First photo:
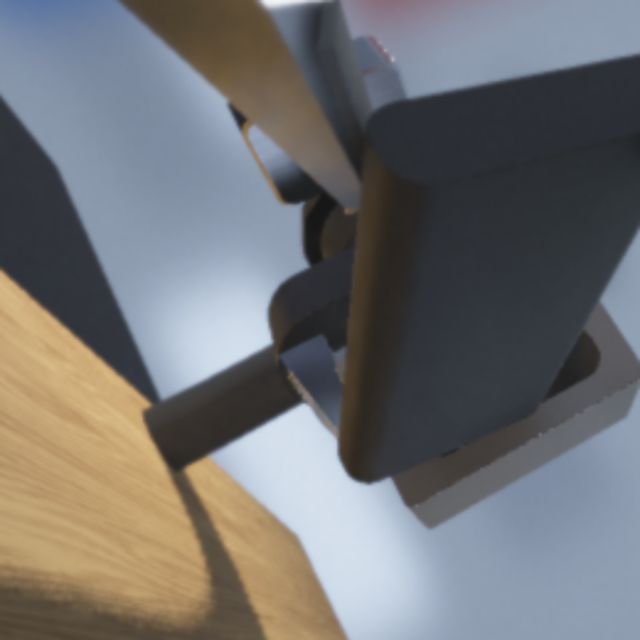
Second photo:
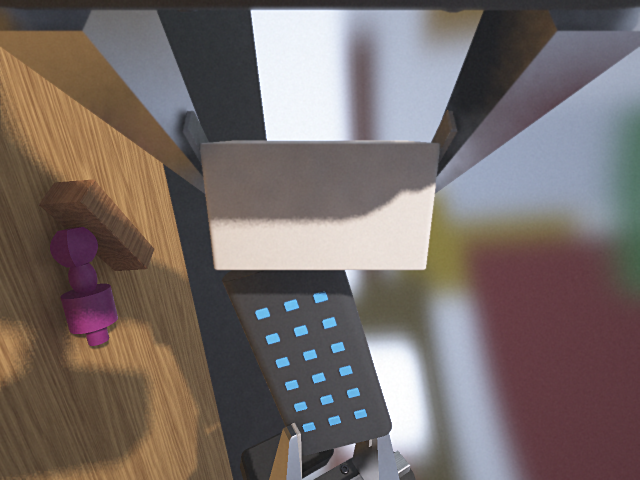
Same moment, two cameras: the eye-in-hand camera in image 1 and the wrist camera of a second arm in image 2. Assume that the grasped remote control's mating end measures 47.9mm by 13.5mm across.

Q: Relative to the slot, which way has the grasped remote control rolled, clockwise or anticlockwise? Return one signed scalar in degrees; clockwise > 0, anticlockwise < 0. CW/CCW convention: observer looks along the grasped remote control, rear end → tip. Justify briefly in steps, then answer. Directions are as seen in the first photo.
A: Across its tip, its midline runs from (341, 465) to (533, 384)
Matched to the slot, that would run from (341, 466) to (533, 383)
So it's rolled about 1° clockwise
So: 1
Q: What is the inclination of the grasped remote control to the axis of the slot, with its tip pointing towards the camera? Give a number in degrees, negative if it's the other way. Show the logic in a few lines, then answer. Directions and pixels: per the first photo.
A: Tip at (443, 422)
50 mm back along its center line: (487, 299)
If it were straight, that would be at (411, 342)
The difference has a component of 29.8 px further from the camera
At about 5.52 px/mm, that's 29.8 / 5.52 = 5.4 mm
Its rear end leans asin(5.4 / 50) = 6° that way, so its tip points nearer to the camera
So: 6
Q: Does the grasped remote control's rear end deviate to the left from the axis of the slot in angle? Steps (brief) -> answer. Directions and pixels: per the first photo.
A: Tip at (443, 422)
50 mm back along its center line: (487, 299)
If it were straight, that would be at (411, 342)
The difference has a component of 83.6 px to the right
At about 6.05 px/mm, that's 83.6 / 6.05 = 13.8 mm
Its rear end leans asin(13.8 / 50) = 16° that way, so its tip points to the left
So: no
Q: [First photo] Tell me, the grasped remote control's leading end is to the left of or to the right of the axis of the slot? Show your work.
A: Tip at (443, 422), slot at (507, 389)
Gap along the axis ≈ 8.9 mm
Pushed straight in, it lands at (447, 432)
Its miss has a component of 67.8 px to the left
Scale that way ≈ 4.26 px/mm
Offset = 67.8 / 4.26 = 15.9 mm
So: left
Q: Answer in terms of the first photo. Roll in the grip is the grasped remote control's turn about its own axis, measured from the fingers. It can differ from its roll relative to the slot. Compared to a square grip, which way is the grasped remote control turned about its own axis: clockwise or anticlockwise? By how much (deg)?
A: anticlockwise, 29°
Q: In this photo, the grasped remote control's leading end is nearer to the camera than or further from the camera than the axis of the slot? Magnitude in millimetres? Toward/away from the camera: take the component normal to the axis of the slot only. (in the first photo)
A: nearer, 6.8 mm
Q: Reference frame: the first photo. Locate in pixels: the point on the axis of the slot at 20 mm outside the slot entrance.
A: (504, 361)
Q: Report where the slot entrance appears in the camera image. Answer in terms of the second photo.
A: (322, 241)
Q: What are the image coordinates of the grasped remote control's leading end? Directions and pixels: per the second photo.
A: (279, 260)
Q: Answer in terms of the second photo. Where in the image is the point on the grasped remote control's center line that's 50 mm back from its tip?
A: (316, 361)
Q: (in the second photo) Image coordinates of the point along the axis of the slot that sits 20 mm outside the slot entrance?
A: (322, 288)
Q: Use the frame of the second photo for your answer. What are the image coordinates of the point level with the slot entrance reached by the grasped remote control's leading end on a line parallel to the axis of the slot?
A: (278, 239)
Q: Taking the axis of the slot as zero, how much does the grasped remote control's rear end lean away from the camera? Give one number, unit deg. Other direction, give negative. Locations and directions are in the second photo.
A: -3
